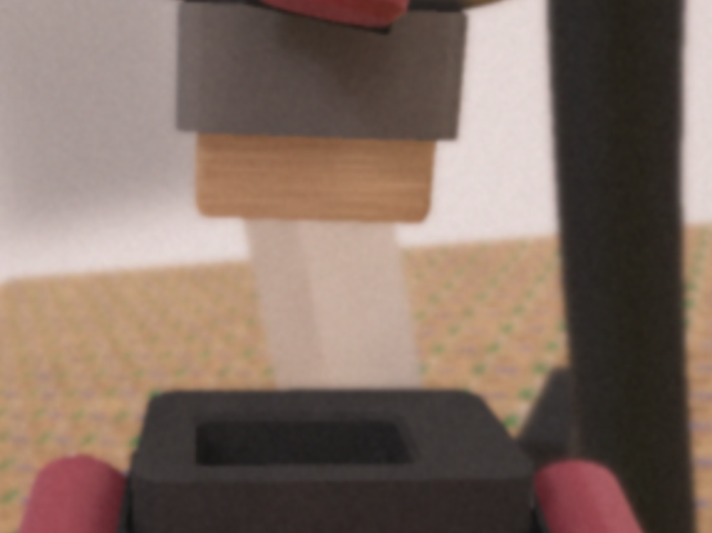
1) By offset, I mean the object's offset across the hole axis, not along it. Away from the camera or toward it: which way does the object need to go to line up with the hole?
away
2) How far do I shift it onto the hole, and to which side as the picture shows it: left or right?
0.6 mm to the left
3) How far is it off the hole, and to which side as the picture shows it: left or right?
0.6 mm to the right
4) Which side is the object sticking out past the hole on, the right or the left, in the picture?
right
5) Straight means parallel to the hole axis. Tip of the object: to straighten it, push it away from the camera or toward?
Toward
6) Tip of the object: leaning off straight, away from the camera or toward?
Away
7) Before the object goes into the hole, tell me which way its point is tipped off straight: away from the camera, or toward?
Away
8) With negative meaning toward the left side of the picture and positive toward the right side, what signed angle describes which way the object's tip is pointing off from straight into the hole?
-2°
